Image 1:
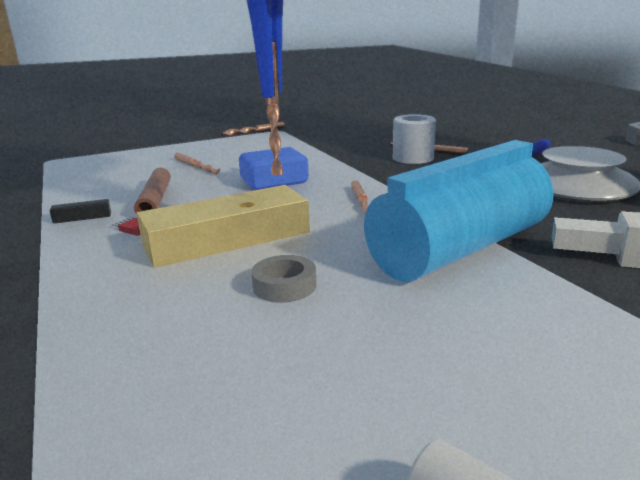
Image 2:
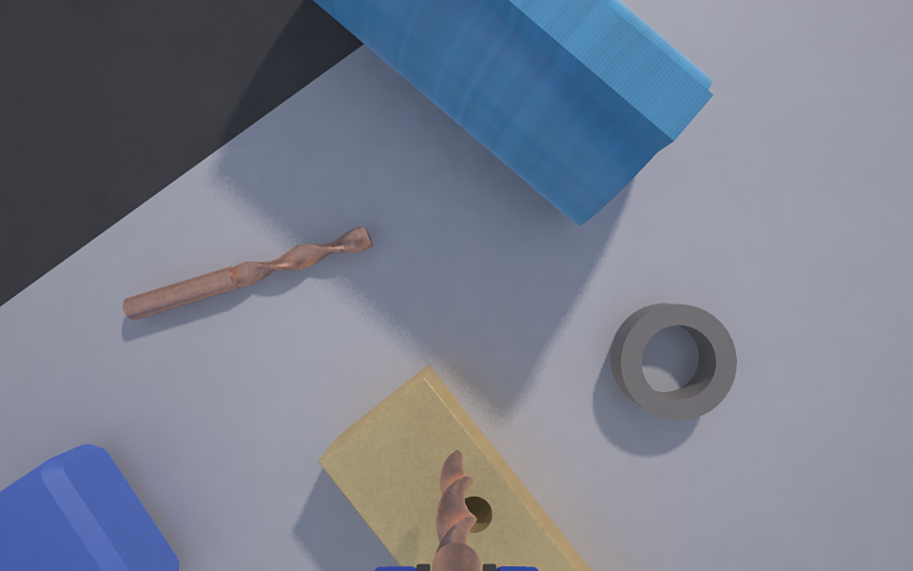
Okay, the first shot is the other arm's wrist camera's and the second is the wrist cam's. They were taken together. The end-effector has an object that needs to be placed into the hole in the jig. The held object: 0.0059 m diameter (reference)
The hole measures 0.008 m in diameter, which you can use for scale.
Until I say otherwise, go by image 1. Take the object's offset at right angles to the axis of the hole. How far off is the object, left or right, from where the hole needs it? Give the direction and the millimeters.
16.5 mm right
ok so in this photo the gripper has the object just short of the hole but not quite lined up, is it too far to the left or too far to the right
too far to the right
